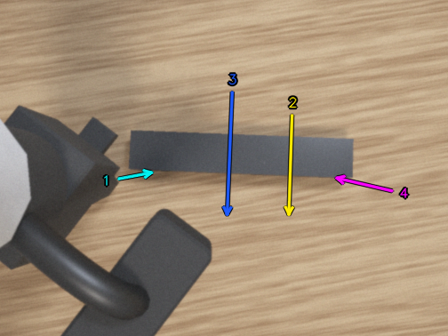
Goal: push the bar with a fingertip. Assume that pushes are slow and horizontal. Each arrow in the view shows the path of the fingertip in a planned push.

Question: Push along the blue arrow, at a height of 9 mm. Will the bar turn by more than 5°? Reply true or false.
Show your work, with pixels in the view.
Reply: The push goes from (232, 92) to (227, 214).
In the view, it goes mostly down.
The center of mass is at (241, 155).
The push's line passes left of the center of mass.
Pushing down, left of the center of mass, turns it counterclockwise.
Answer: true
